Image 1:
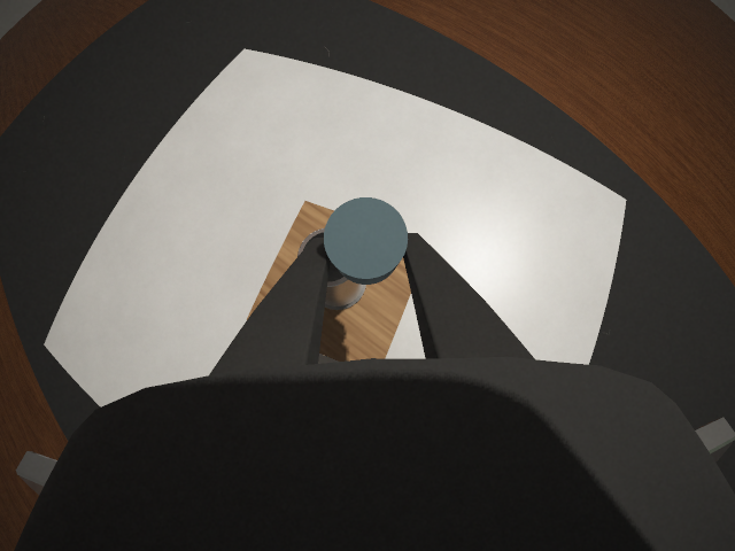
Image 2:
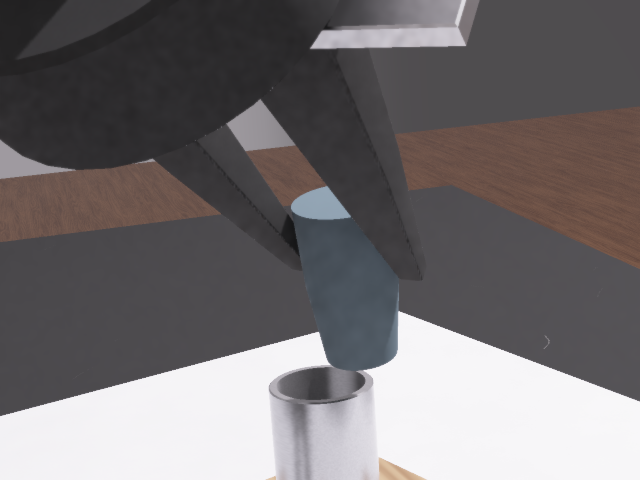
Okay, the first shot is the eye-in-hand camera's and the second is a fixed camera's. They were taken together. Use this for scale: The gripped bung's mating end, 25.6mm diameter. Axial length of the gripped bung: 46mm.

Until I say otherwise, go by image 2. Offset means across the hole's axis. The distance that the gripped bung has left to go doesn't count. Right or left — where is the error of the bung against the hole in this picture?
Right
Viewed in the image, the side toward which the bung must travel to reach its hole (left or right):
Left
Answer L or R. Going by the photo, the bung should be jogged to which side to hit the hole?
L
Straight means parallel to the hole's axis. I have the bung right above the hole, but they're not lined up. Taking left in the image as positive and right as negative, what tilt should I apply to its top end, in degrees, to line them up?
-4°
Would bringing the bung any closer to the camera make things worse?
Yes
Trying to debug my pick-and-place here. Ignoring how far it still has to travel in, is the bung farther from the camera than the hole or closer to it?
Closer
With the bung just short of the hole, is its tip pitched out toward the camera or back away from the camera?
Back away from the camera
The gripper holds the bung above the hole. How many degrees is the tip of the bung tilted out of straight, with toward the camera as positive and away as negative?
-8°
